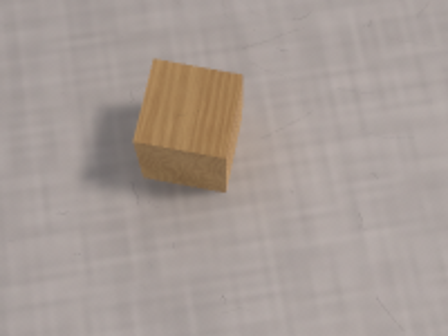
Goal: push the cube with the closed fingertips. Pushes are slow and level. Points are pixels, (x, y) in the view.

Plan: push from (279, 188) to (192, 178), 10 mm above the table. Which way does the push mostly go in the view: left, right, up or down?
left

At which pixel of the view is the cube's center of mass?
(191, 128)

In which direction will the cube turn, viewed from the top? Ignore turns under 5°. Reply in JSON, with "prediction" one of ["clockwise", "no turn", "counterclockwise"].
{"prediction": "clockwise"}
